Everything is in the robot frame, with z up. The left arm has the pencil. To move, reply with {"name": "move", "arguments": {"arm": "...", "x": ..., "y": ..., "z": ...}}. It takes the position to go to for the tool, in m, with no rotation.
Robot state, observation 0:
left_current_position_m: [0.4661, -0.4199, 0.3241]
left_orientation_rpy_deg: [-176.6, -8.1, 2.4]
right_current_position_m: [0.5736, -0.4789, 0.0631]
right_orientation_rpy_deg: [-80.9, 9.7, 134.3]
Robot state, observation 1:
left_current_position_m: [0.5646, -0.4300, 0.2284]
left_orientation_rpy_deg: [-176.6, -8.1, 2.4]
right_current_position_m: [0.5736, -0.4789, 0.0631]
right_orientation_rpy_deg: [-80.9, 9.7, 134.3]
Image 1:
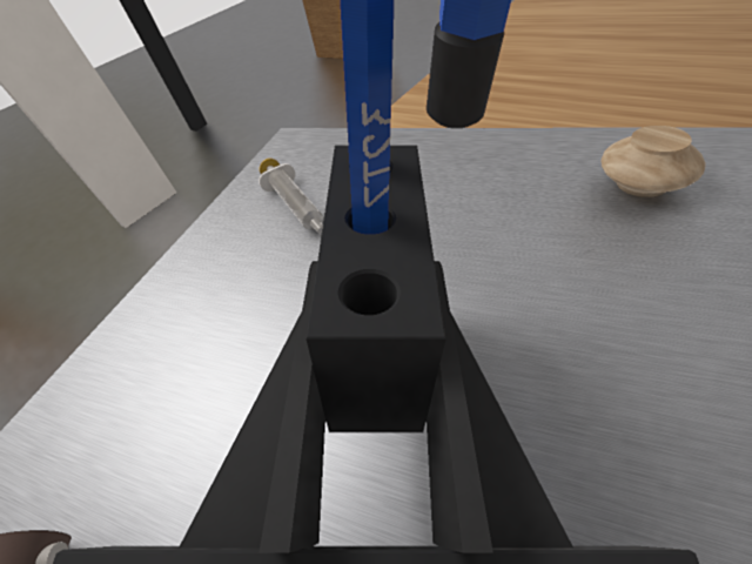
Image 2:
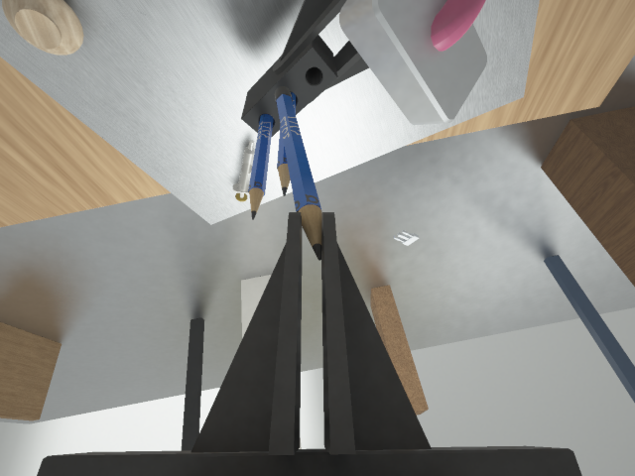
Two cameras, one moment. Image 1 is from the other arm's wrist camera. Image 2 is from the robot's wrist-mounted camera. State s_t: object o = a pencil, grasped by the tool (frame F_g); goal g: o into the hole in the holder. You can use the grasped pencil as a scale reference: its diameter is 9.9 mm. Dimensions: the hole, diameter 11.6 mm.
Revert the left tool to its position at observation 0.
{"name": "move", "arguments": {"arm": "left", "x": 0.4661, "y": -0.4199, "z": 0.3241}}
